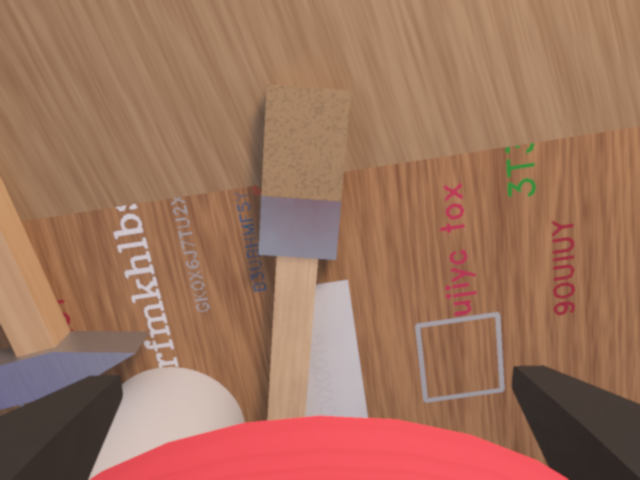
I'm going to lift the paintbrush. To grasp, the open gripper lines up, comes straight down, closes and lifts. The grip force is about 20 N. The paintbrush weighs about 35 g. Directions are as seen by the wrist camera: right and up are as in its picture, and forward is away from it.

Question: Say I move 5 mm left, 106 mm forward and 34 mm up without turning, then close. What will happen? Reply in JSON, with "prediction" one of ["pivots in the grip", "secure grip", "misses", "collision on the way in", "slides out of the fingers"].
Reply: {"prediction": "secure grip"}

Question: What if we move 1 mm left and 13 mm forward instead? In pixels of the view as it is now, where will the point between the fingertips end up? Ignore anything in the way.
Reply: (316, 367)

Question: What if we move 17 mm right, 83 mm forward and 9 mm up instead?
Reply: (361, 303)
